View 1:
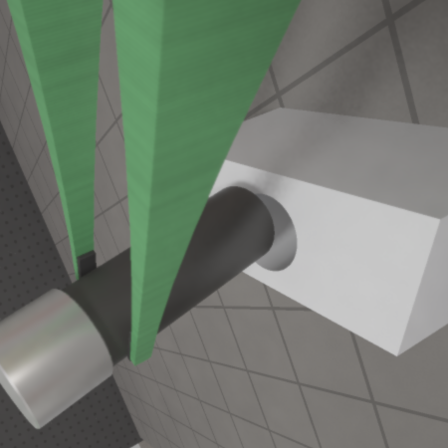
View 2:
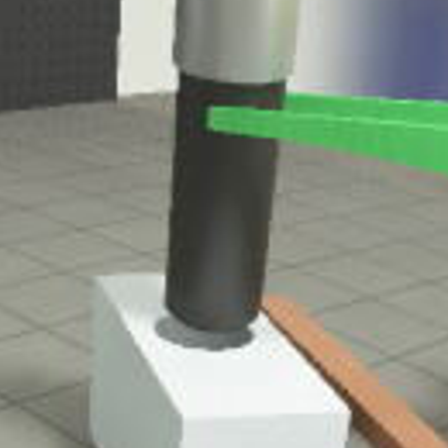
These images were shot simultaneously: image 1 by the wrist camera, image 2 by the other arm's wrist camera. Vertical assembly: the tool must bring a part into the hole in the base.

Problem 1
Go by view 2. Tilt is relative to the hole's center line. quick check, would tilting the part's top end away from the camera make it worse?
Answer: no
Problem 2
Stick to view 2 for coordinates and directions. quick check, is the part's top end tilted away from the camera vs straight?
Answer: no
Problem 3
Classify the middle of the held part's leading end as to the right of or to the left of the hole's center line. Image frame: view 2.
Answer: right
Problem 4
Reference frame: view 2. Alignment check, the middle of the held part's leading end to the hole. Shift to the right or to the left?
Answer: left
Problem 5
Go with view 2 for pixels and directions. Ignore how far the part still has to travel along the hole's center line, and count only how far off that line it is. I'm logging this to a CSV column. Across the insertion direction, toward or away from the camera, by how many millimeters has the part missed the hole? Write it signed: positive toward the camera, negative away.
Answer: -6.9
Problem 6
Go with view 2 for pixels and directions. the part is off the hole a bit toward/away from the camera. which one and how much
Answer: away, 6.9 mm
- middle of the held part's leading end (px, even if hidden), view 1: (245, 221)
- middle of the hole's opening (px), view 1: (265, 233)
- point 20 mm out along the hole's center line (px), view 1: (215, 257)
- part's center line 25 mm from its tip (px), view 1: (191, 257)
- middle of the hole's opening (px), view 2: (203, 331)
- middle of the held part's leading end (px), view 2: (211, 311)
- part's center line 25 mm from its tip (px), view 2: (219, 227)
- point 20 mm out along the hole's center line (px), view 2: (210, 258)
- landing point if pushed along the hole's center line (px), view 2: (210, 322)
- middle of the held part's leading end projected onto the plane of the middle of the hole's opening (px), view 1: (252, 217)
